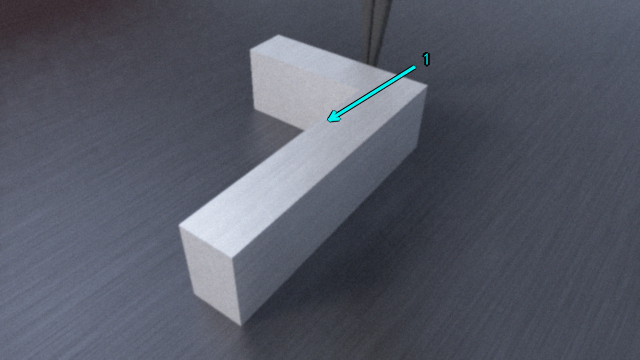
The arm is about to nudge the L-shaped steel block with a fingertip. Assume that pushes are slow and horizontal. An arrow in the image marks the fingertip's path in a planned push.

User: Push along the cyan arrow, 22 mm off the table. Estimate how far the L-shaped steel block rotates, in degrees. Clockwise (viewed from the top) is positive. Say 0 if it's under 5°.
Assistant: 0
